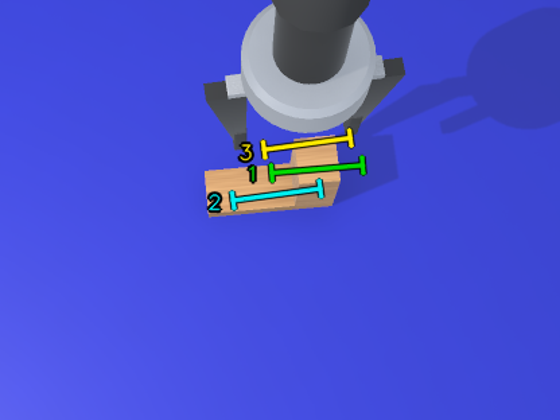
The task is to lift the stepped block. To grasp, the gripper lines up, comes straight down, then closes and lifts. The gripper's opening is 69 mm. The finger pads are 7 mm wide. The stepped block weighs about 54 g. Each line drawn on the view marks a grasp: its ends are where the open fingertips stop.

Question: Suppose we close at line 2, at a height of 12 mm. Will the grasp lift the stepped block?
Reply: No.
